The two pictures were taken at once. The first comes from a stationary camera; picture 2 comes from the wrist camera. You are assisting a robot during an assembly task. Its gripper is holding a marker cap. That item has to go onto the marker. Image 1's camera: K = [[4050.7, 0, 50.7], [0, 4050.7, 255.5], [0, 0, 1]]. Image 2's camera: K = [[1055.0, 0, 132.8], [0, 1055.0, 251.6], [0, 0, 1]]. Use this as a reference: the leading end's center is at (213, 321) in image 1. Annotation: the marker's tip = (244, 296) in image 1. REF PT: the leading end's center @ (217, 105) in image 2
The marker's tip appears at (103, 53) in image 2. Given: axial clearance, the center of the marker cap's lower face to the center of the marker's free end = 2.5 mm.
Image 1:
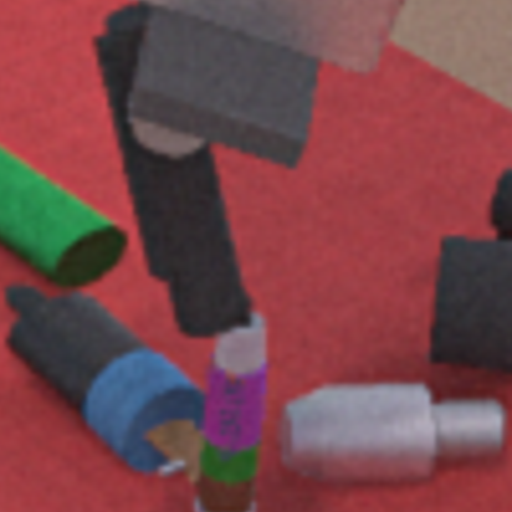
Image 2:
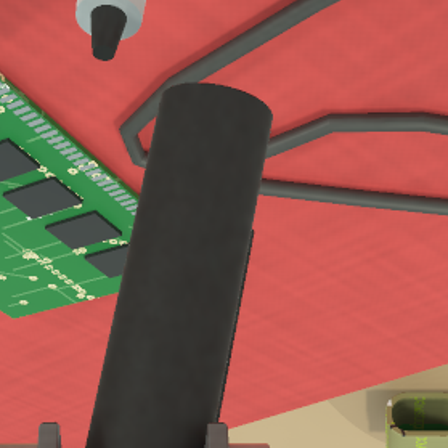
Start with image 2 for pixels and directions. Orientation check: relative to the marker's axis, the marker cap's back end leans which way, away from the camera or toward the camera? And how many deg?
away, 17°
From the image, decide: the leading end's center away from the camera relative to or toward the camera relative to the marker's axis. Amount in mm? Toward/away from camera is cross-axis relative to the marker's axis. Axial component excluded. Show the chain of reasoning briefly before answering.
Image 2: leading end at (217, 105), marker at (103, 53)
Image 1: leading end at (213, 321), marker at (244, 296)
Let g be the gap along the axis, d the offset away from image 2's camera, and s the offset to the right in image 2
s ≈ 12.3 mm
In image 2 it looks 3.5 mm out along the axis: 0.76 g + 0.65 d - 0.05 s = 3.5
In image 1 it looks -4.5 mm across the axis (right is positive): -1.0 d - 0.09 s = -4.5
Solving: g = 2.5 mm, d = 3.4 mm
So: away, 3.4 mm
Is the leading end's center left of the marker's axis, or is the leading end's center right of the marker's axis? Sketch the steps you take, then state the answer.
Leading end at (217, 105), marker at (103, 53)
Gap along the axis ≈ 2.5 mm
Pushed straight on, it lands at (218, 87)
Its miss has a component of 118.0 px right
Scale that way ≈ 9.6 px/mm
Offset = 118.0 / 9.6 = 12.3 mm
So: right
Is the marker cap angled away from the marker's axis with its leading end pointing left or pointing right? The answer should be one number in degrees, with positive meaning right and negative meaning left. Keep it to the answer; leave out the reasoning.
+6
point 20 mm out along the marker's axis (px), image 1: (254, 189)
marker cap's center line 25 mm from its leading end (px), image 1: (180, 178)
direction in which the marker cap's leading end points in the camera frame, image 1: [0.22, 0.89, 0.40]
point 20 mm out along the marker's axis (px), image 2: (79, 216)
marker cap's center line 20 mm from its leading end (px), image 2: (179, 289)
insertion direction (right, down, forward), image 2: [0.10, -0.86, 0.51]
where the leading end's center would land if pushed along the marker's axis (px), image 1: (212, 334)
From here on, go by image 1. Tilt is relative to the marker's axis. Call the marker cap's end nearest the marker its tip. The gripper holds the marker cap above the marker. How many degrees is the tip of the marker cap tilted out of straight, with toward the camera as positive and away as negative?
+8°
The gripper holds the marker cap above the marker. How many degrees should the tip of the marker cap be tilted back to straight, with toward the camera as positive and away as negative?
-8°
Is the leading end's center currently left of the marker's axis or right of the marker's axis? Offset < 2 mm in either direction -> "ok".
left
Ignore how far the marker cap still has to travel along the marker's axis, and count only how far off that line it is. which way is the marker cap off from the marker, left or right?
left
